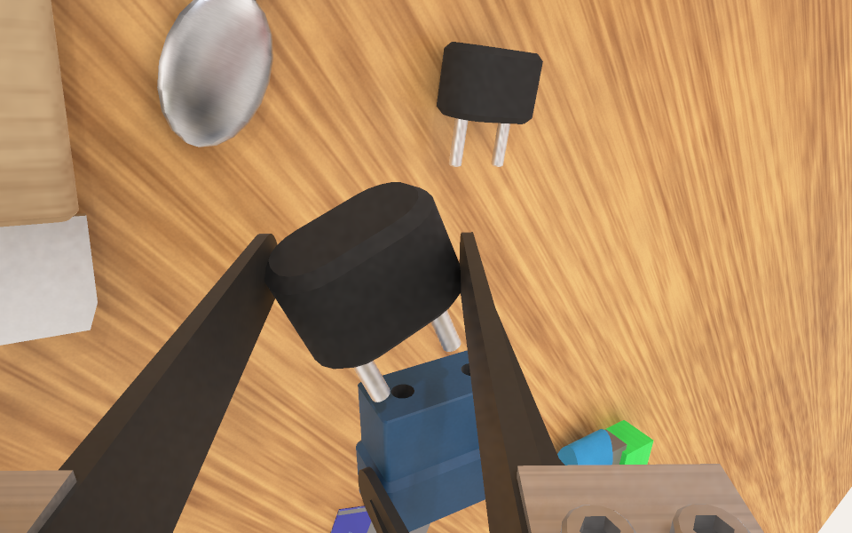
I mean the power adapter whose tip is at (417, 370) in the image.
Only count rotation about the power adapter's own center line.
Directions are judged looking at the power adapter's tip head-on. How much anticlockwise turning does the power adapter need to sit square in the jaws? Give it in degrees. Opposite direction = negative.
+29
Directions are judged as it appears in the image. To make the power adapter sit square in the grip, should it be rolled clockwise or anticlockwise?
Clockwise
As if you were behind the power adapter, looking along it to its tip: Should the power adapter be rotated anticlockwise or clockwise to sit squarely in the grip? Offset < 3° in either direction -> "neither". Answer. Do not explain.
Clockwise
